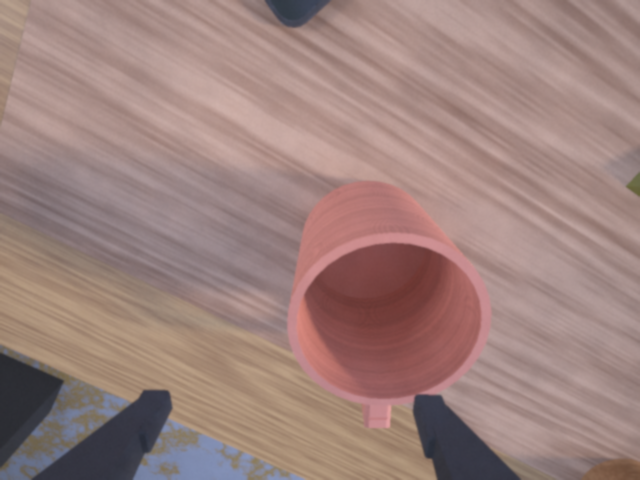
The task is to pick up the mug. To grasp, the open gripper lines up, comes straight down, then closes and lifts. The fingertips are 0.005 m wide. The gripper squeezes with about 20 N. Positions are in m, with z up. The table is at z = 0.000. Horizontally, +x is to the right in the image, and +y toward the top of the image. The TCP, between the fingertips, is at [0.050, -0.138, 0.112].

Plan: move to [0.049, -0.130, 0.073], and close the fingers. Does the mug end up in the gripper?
Yes.

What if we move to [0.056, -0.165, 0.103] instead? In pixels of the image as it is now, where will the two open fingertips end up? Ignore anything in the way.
[209, 439] and [417, 443]

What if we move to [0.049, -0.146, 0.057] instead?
[221, 320] and [384, 323]

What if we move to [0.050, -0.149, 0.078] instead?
[209, 355] and [392, 357]

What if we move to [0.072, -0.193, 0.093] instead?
[263, 467] and [444, 470]
